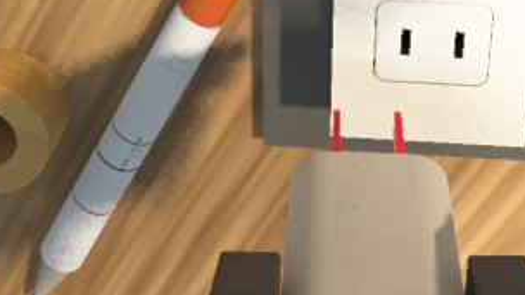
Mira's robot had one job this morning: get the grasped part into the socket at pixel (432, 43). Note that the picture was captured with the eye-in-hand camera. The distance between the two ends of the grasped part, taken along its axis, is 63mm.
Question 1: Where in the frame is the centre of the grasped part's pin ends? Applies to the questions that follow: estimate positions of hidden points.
[366, 121]

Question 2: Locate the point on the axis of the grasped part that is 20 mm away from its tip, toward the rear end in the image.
[368, 186]

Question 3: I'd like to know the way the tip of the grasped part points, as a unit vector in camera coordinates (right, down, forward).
[0.03, -0.41, 0.91]

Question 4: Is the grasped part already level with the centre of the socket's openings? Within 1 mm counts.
no

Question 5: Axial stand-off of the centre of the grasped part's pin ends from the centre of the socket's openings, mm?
31.1 mm

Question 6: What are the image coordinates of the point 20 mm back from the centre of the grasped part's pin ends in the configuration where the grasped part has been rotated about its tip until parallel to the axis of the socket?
[364, 180]

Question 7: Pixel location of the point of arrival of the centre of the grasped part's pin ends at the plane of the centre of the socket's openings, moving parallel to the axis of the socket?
[369, 49]

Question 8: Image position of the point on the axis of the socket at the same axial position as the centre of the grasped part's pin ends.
[438, 115]

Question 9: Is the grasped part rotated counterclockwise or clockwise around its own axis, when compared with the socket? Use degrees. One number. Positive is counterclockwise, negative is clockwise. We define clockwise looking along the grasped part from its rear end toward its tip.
0

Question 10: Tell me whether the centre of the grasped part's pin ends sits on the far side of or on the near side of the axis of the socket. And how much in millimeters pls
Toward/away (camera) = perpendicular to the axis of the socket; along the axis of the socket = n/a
1.5 mm to the far side

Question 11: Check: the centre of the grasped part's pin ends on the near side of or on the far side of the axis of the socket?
far side

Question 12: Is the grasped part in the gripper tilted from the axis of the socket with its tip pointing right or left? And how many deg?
2° left

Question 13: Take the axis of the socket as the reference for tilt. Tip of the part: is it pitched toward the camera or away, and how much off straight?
Toward, 4°

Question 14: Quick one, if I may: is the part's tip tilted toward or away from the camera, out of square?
Toward

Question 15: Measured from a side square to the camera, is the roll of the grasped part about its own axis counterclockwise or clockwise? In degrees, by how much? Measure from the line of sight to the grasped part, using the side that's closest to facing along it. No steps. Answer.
4° clockwise

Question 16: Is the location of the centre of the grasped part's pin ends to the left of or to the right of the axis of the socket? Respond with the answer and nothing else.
left

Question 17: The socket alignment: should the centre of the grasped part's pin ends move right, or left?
right
